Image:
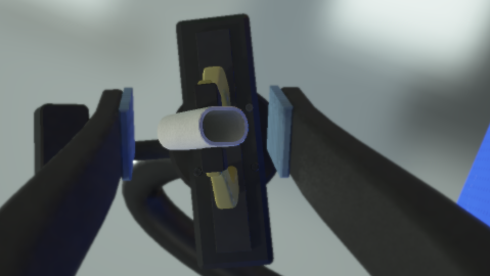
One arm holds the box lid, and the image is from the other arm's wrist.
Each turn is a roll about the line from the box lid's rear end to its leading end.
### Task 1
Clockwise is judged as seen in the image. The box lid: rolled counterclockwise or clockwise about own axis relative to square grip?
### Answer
Clockwise
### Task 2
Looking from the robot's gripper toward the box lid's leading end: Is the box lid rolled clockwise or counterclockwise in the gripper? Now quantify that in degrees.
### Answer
Counterclockwise, 2 degrees
